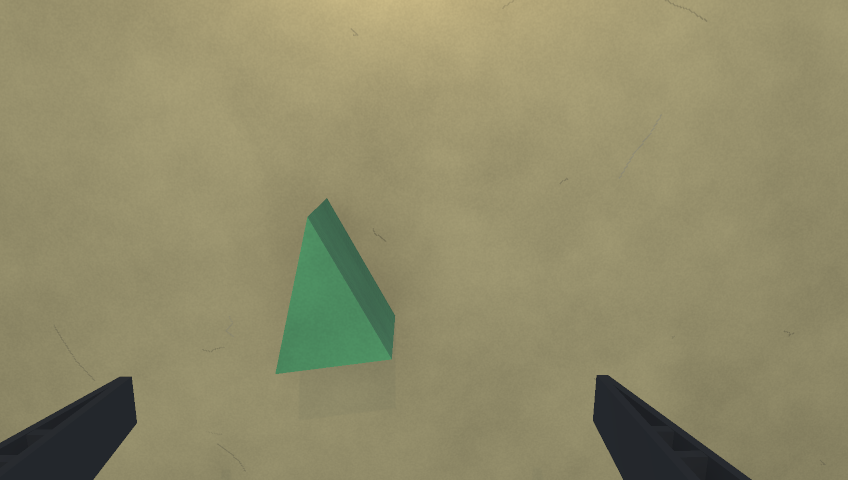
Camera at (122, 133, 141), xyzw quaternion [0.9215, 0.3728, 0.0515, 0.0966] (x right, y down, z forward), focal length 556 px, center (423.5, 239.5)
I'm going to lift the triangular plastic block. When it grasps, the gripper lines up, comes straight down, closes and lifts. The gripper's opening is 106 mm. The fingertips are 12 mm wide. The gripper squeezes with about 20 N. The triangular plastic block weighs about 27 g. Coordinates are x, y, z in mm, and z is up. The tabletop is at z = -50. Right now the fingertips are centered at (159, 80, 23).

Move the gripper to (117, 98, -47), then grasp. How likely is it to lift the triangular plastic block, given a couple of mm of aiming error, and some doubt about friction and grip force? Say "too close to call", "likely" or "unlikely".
too close to call

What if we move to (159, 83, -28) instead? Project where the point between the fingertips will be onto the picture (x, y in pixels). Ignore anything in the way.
(386, 313)

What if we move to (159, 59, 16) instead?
(311, 440)
